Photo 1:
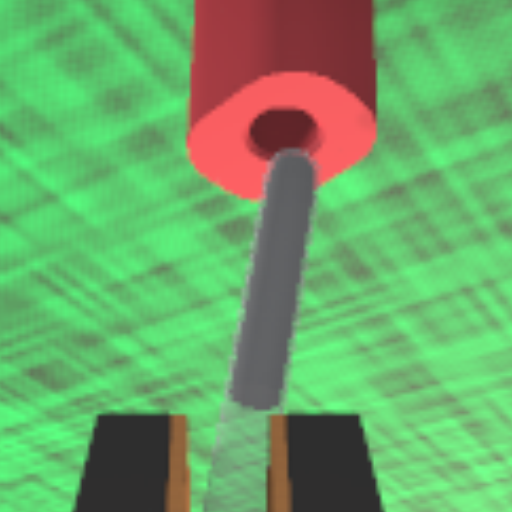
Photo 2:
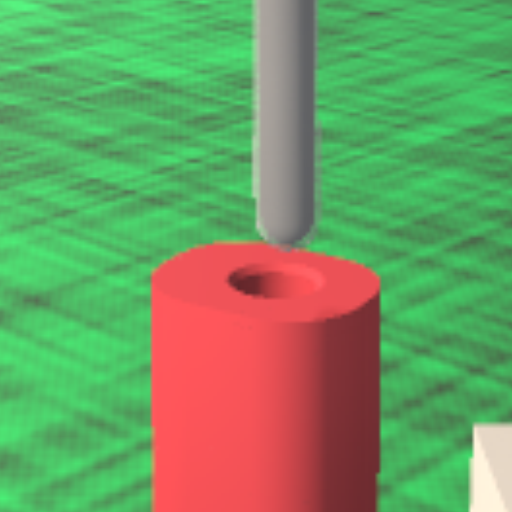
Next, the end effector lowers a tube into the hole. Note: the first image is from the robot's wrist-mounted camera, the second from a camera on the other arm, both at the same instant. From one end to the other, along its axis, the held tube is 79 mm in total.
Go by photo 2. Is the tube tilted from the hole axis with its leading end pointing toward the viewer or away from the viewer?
toward
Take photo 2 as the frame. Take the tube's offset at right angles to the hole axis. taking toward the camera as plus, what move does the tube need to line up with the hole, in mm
-1.6 mm
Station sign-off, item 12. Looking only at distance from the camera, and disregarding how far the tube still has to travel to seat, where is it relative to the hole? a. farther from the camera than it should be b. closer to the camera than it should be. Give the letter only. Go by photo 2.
b
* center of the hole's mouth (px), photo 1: (283, 136)
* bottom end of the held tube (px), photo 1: (296, 156)
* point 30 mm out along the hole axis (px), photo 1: (281, 295)
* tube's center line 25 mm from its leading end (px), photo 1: (273, 286)
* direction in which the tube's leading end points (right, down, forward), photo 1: [0.16, -0.89, 0.42]
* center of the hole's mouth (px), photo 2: (275, 279)
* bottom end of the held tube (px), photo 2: (287, 249)
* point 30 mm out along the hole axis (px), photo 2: (275, 63)
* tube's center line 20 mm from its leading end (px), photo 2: (286, 100)
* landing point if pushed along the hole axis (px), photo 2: (287, 284)
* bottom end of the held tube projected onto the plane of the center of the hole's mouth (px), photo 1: (296, 131)
